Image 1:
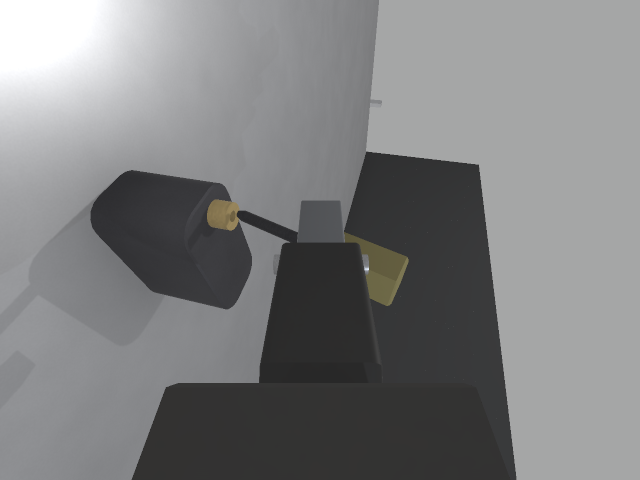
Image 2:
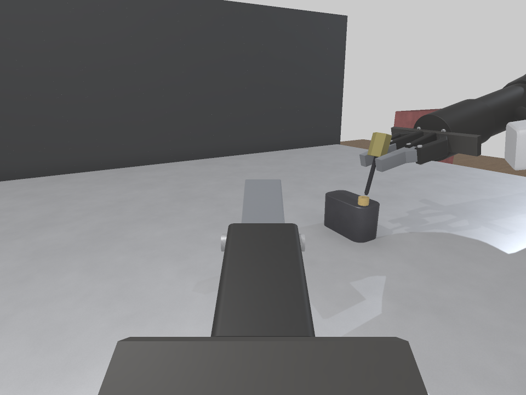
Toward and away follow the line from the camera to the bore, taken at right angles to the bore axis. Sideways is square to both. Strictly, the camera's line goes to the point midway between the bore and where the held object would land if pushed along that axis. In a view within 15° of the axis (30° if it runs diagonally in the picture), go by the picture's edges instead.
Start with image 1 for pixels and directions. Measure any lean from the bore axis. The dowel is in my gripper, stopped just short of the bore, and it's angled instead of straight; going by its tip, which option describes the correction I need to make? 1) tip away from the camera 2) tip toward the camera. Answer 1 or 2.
2
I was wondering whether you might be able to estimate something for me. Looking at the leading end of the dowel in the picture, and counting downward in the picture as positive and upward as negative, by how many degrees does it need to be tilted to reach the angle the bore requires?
+11°
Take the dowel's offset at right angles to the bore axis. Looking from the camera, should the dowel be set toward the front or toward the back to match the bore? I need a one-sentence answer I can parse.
It should be set toward the back.
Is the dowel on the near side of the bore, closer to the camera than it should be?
Yes
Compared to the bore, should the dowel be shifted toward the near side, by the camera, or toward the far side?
Toward the far side, 2.1 mm.
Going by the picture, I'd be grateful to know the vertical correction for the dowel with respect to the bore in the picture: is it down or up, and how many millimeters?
Down, 1.5 mm
